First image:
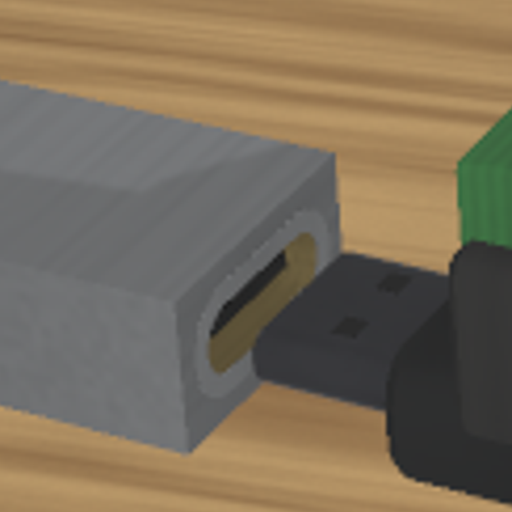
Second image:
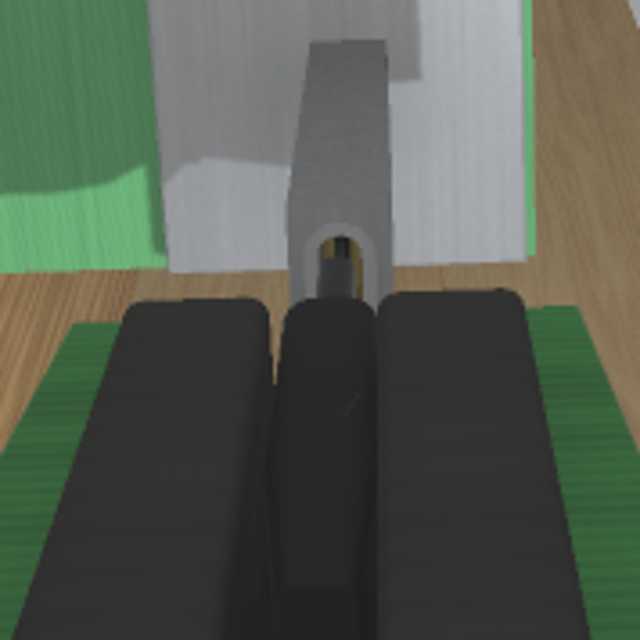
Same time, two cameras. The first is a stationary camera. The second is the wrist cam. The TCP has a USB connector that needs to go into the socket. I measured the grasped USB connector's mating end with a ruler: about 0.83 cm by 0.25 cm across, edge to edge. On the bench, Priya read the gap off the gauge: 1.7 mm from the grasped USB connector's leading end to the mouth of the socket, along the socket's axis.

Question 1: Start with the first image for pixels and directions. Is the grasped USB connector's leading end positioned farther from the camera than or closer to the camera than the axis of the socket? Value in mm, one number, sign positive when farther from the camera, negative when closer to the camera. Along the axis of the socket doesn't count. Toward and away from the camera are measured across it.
+0.1
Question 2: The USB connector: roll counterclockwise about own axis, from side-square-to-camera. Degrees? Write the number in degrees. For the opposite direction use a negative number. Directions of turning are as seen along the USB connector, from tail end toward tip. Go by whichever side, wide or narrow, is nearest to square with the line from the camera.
+35
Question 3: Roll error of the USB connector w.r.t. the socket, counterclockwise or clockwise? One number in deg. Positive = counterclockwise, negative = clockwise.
0
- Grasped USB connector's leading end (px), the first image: (300, 314)
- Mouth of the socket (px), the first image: (262, 302)
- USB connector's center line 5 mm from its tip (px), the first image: (411, 341)
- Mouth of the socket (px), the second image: (341, 294)
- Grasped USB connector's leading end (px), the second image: (338, 310)
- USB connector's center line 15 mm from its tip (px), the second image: (328, 487)
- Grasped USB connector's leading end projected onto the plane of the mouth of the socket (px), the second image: (339, 294)
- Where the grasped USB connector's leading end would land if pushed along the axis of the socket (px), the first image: (263, 305)
